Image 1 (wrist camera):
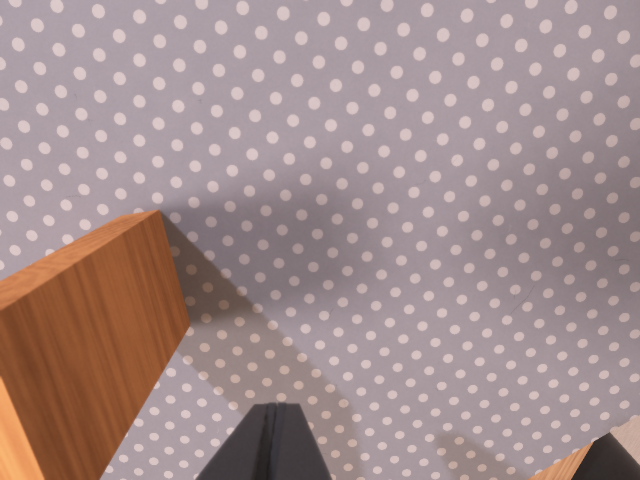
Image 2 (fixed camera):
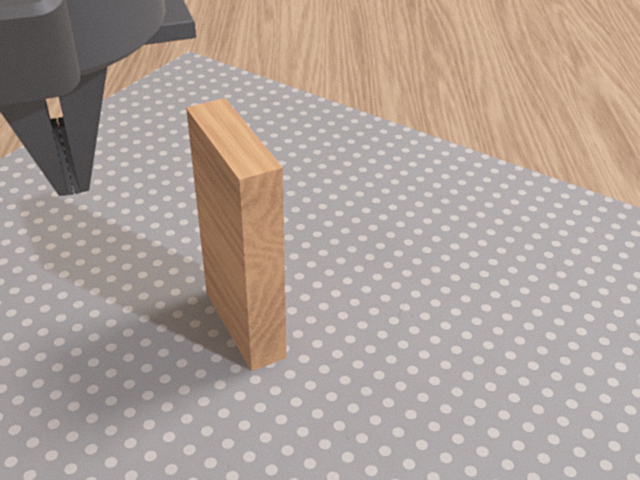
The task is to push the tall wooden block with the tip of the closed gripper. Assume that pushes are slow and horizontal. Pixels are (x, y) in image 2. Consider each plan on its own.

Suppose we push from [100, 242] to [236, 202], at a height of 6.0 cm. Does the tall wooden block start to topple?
Yes

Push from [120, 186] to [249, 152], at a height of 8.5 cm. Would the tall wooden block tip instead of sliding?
Yes
